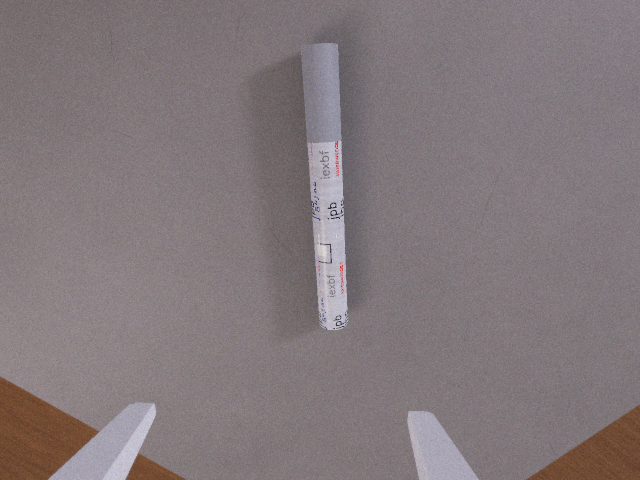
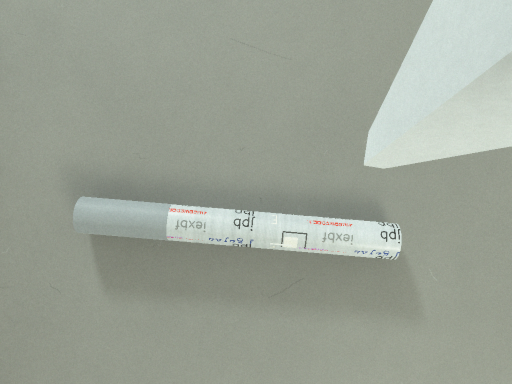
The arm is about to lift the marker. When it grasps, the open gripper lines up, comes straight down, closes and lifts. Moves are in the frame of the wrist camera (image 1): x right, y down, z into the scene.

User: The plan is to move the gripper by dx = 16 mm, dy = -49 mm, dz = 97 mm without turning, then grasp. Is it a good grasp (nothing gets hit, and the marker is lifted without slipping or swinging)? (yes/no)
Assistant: yes

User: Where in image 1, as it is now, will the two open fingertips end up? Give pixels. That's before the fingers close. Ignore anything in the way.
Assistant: (270, 226) and (394, 229)

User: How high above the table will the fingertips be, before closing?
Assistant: 8 mm
